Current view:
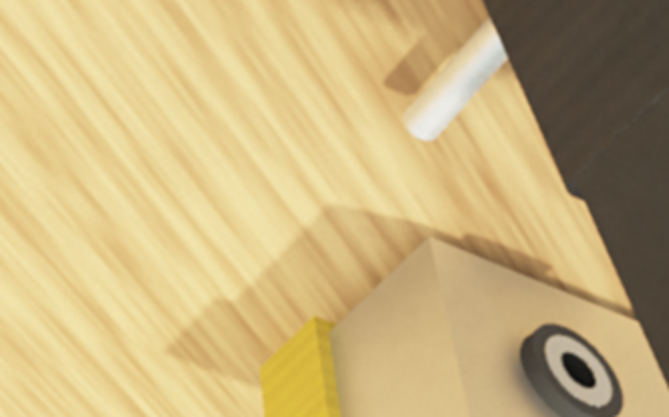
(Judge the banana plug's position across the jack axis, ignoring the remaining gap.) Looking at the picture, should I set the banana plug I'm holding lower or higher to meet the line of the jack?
lower
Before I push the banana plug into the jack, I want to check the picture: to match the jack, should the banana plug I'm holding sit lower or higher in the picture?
lower
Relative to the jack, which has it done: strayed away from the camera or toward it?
toward
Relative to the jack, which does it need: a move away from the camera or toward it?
away
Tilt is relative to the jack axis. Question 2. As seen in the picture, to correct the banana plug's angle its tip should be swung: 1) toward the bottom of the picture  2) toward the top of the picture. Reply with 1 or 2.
2
